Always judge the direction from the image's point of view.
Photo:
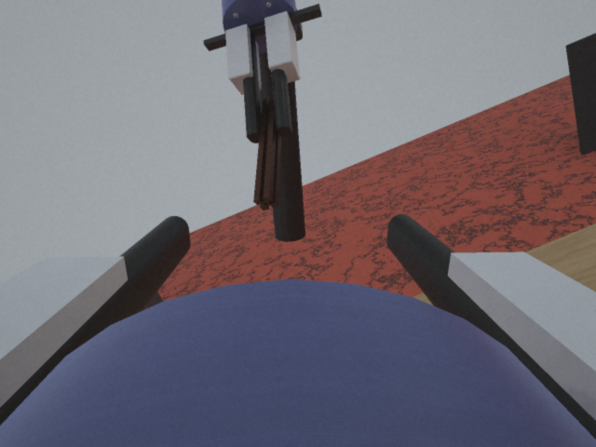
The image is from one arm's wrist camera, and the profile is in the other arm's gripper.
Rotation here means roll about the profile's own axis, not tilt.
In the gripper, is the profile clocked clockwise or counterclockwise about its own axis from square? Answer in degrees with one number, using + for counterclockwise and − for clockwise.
11

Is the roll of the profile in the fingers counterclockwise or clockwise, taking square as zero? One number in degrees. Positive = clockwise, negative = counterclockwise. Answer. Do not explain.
-11
